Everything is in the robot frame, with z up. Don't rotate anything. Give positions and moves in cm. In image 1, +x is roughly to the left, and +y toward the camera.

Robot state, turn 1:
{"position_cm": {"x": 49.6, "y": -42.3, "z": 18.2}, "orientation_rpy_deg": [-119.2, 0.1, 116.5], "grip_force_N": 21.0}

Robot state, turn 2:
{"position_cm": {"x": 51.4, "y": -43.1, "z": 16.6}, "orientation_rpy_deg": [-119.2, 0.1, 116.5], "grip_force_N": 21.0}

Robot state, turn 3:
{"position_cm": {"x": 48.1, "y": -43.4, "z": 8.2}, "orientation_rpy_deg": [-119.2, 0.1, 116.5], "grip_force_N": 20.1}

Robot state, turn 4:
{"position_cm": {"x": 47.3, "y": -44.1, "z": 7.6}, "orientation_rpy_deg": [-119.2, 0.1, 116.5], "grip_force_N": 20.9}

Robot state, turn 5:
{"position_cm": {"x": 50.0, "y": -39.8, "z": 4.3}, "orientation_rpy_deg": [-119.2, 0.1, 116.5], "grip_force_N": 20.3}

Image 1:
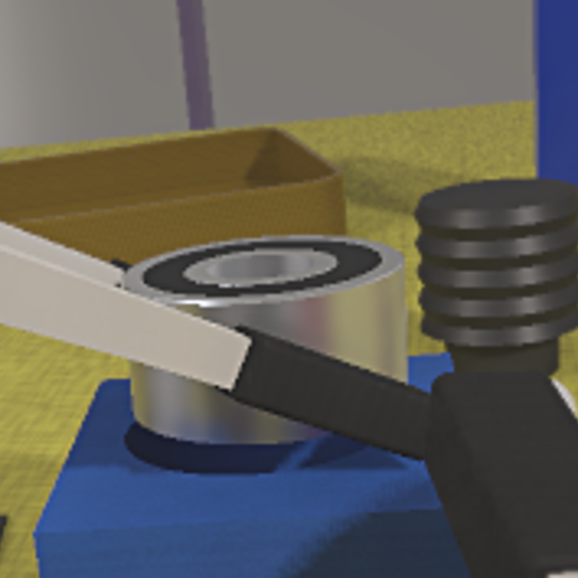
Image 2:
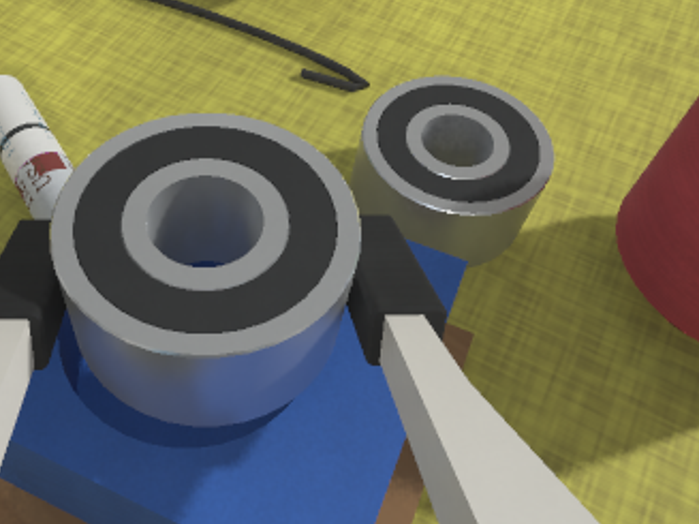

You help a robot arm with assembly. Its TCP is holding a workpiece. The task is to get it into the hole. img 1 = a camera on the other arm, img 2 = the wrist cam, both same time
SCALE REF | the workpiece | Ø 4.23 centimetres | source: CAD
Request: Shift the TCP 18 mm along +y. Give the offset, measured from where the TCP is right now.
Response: {"x": 0.0, "y": 1.8, "z": 0.0}

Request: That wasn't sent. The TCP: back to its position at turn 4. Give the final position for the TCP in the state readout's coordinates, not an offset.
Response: {"x": 47.3, "y": -44.1, "z": 7.6}
